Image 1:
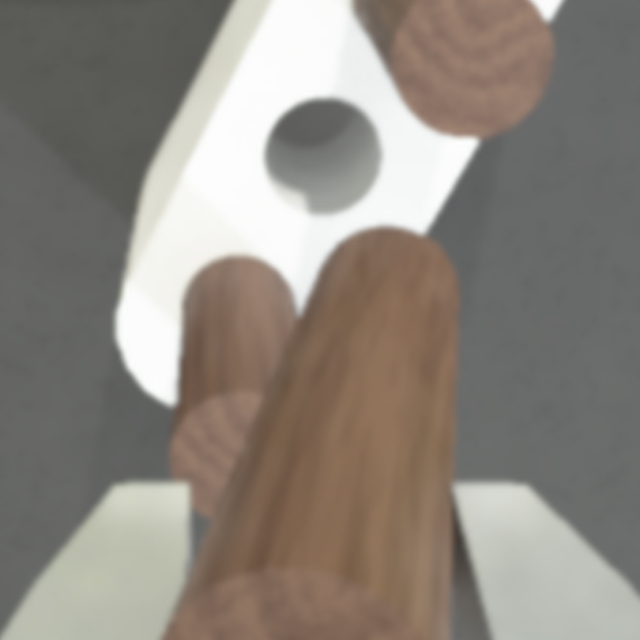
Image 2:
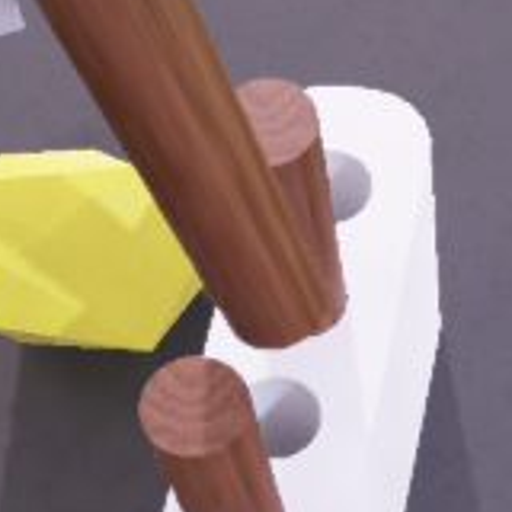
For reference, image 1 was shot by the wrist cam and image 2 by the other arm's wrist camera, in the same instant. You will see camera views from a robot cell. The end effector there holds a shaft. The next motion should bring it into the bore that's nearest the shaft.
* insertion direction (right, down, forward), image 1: [0.00, -0.41, 0.91]
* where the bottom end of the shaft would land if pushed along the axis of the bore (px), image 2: (308, 435)
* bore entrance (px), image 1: (322, 157)
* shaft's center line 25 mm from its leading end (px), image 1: (371, 358)

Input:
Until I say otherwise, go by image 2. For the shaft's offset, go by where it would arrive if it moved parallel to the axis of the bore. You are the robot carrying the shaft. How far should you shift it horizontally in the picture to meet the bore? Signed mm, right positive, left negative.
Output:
-4.5 mm
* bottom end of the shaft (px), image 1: (385, 296)

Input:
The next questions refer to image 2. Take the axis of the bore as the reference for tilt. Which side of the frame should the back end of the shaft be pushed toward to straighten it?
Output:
Right

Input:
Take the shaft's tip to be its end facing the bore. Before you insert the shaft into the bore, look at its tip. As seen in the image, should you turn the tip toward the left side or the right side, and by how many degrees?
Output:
The left side, 8 degrees
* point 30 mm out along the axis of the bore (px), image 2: (251, 330)

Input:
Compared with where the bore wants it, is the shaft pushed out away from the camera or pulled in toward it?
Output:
Pulled in

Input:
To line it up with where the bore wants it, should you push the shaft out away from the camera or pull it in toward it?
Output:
Push out
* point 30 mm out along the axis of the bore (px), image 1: (337, 217)
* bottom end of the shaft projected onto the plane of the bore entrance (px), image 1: (354, 195)
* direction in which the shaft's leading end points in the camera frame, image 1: [0.14, -0.34, 0.93]
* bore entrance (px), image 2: (275, 417)
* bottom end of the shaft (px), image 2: (276, 304)
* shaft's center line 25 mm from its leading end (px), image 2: (223, 203)

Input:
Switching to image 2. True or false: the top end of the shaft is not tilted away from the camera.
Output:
False
